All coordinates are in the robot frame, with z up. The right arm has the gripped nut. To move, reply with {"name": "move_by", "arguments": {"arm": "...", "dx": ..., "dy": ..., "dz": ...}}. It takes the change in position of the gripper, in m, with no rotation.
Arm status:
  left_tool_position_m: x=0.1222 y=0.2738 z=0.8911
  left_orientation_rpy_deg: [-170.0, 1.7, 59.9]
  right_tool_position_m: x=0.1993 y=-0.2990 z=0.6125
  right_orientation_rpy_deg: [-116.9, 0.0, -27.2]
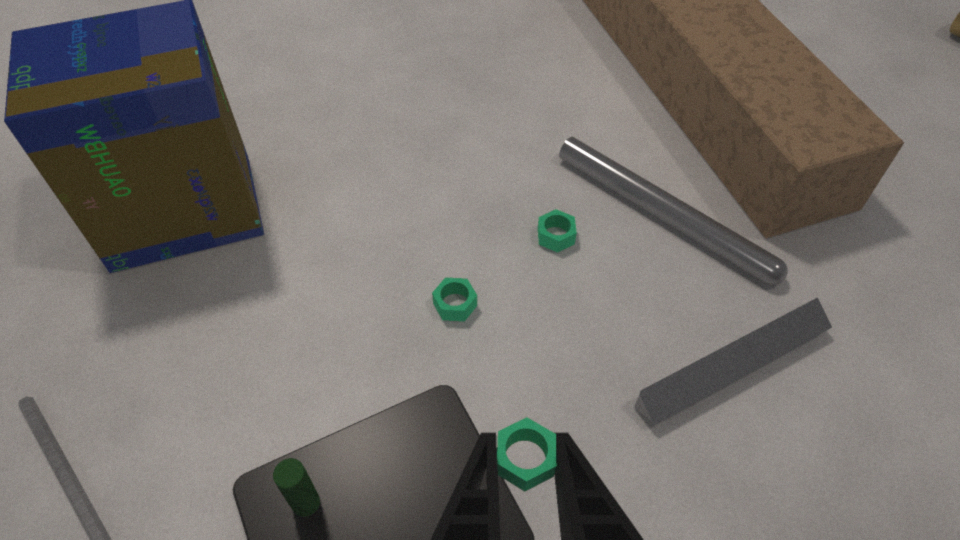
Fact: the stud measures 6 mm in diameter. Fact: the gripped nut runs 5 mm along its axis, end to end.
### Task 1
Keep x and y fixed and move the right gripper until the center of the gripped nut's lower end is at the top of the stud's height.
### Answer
{"name": "move_by", "arguments": {"arm": "right", "dx": 0.0000, "dy": 0.0000, "dz": -0.0127}}
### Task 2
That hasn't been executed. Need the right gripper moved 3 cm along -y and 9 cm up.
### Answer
{"name": "move_by", "arguments": {"arm": "right", "dx": 0.0000, "dy": -0.0300, "dz": 0.0900}}
